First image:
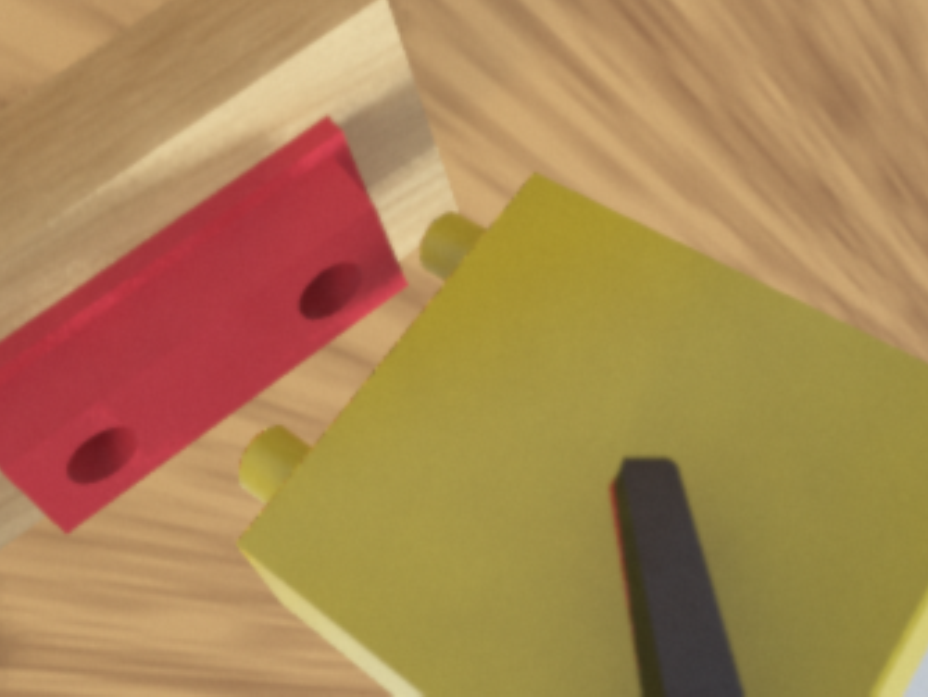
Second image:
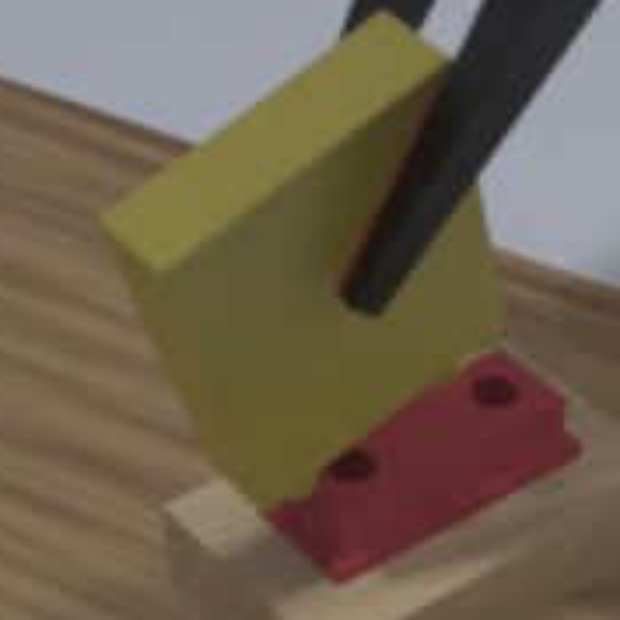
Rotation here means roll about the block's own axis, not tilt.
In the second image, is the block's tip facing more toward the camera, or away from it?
away
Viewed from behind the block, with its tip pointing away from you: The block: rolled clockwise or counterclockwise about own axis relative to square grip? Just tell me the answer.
counterclockwise
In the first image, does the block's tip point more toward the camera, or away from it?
away
